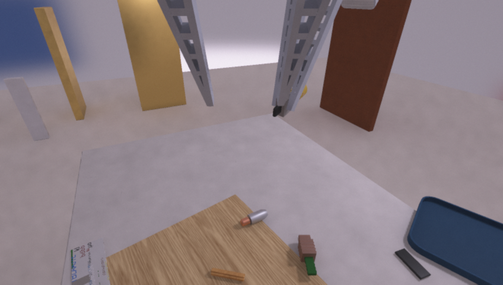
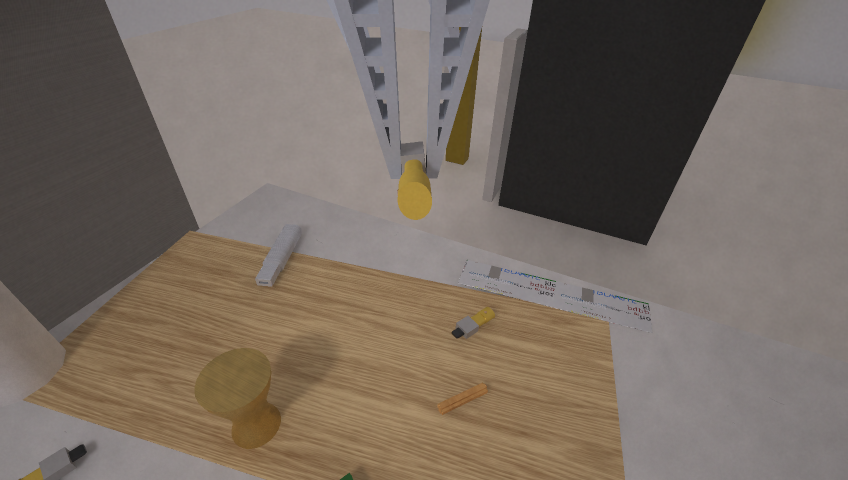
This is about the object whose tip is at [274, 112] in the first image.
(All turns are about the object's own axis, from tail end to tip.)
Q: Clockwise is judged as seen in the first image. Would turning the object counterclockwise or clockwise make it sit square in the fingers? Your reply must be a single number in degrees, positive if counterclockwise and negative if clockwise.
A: 6
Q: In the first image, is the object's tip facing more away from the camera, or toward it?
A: toward
